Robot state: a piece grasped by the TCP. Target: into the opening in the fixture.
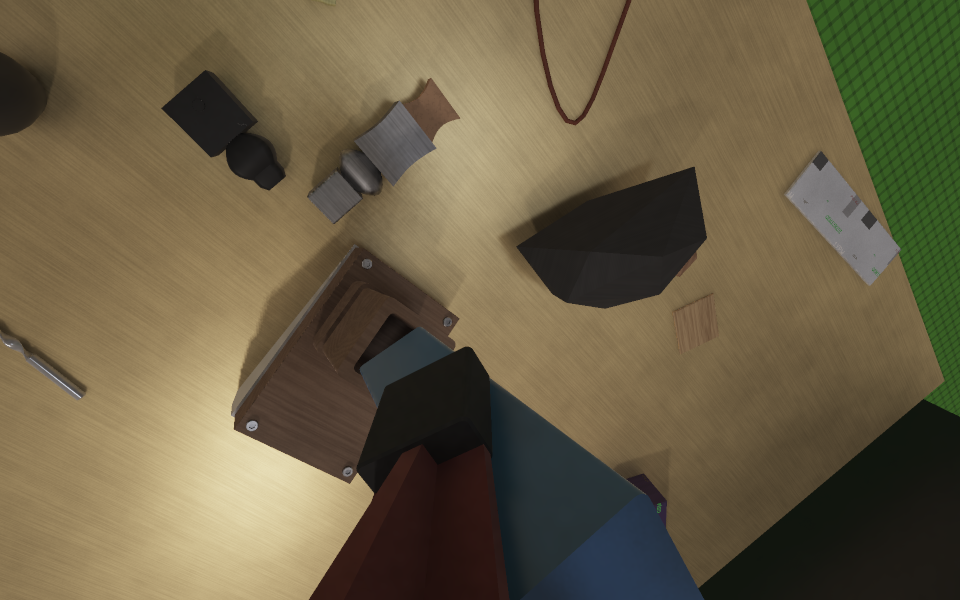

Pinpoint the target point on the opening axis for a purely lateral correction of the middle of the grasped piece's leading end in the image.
(418, 372)

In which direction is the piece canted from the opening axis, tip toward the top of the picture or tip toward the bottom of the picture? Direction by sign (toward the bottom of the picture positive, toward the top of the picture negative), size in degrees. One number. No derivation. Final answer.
-1

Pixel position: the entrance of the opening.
(399, 357)

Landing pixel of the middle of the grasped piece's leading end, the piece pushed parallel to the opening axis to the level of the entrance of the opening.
(392, 360)

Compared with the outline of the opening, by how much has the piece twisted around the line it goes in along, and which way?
Clockwise, 21°.

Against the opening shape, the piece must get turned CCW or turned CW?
CCW

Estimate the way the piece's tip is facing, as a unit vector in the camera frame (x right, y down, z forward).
[-0.36, -0.15, 0.92]

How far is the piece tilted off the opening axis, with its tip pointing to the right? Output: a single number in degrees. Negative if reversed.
5

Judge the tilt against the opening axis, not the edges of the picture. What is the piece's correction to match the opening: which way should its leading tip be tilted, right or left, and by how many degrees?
Left, 5 degrees

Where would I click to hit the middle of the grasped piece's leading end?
(409, 375)

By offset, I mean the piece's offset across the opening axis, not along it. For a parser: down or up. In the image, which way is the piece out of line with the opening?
down

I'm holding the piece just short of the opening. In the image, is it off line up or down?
down

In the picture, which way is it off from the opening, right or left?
left

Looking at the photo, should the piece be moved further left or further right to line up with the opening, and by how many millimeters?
Further right, 3.0 mm

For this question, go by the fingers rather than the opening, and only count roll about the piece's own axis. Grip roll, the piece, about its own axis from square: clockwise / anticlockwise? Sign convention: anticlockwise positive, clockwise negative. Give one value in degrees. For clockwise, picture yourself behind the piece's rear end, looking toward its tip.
0

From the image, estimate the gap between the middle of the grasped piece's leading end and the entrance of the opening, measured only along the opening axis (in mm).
22.4

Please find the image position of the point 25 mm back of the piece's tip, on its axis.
(429, 399)
